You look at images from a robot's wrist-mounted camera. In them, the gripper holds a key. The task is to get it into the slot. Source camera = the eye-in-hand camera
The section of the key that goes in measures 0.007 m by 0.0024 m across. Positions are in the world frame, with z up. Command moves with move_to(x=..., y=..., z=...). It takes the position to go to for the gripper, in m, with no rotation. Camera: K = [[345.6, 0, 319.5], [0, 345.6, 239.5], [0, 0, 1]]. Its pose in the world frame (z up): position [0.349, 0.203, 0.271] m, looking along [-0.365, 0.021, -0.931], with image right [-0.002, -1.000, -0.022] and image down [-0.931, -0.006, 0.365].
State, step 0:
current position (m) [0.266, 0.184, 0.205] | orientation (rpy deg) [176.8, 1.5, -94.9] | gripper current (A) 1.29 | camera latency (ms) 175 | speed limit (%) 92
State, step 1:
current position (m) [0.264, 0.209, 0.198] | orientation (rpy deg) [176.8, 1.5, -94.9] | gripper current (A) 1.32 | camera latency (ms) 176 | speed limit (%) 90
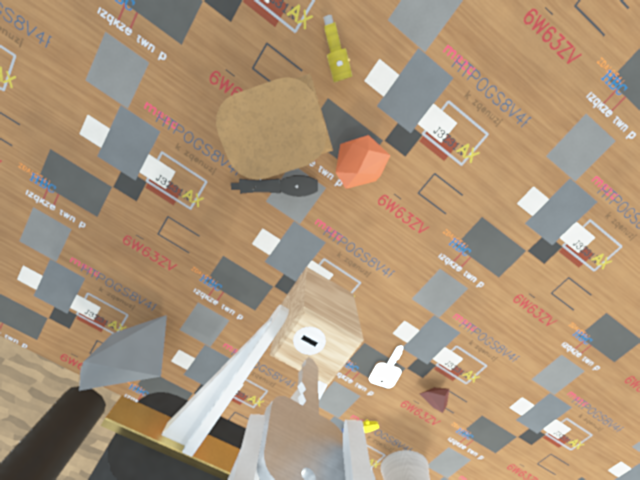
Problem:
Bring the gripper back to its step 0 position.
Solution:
move_to(x=0.266, y=0.184, z=0.205)

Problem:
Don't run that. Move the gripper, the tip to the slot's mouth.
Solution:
move_to(x=0.261, y=0.210, z=0.183)
